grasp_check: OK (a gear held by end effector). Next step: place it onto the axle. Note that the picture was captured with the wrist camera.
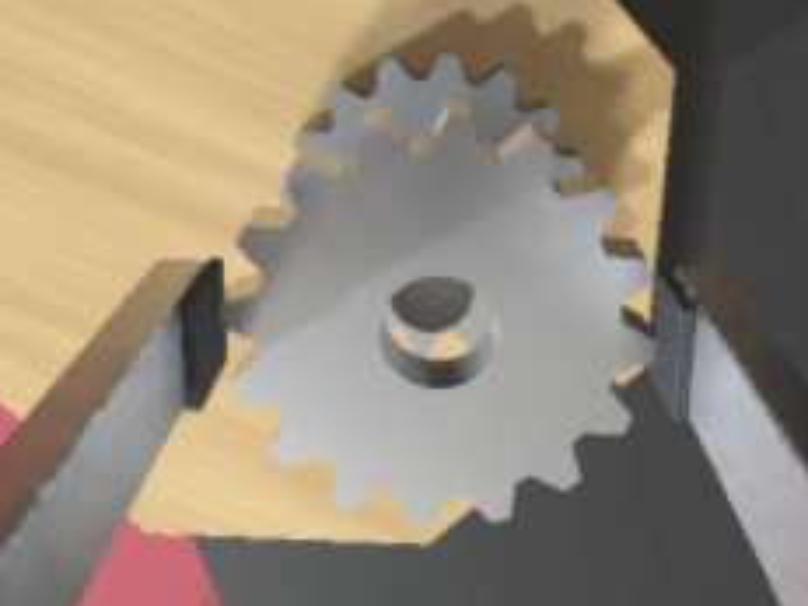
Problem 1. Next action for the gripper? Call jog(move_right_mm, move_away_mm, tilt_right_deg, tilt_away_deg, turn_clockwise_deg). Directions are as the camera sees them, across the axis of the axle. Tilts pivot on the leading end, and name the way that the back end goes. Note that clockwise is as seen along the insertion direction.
jog(-1.2, -0.2, 0, 0, 0)
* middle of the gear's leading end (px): (438,306)
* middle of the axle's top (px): (431,292)
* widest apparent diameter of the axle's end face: 85 px
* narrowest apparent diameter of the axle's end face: 80 px
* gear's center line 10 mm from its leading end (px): (438,329)
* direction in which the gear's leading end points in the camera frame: [0.00, -0.30, 0.96]
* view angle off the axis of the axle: 18.0 deg
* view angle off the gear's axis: 18.7 deg
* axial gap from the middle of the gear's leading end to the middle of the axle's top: 6.1 mm
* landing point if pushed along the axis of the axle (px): (439,294)
